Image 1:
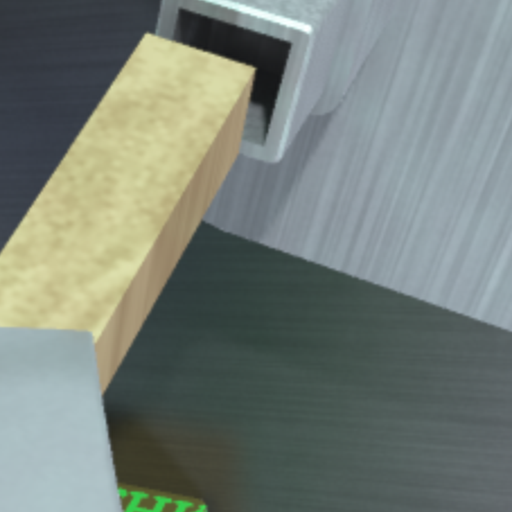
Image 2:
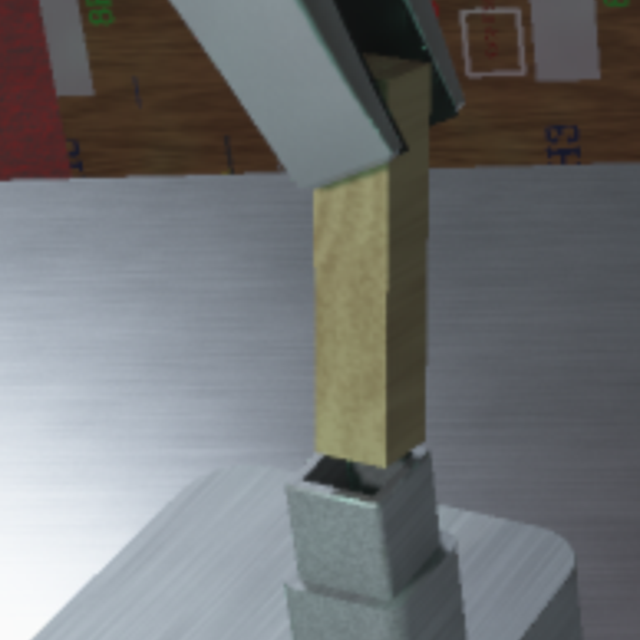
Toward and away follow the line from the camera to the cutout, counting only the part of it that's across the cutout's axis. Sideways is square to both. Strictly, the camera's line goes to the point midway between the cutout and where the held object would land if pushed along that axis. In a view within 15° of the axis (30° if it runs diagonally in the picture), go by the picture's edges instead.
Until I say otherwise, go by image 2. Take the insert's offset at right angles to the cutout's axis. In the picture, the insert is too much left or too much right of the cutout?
Too much right
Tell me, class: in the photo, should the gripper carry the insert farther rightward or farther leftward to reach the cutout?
It should carry it farther leftward.
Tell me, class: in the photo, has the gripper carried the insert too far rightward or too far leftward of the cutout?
It has carried it too far rightward.
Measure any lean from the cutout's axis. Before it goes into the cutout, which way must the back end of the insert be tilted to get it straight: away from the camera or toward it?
The back end must be tilted 10.2° toward the camera.
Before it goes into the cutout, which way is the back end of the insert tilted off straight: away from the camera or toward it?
The back end is tilted 10.2° away from the camera.
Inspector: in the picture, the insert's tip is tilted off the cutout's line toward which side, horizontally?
Left
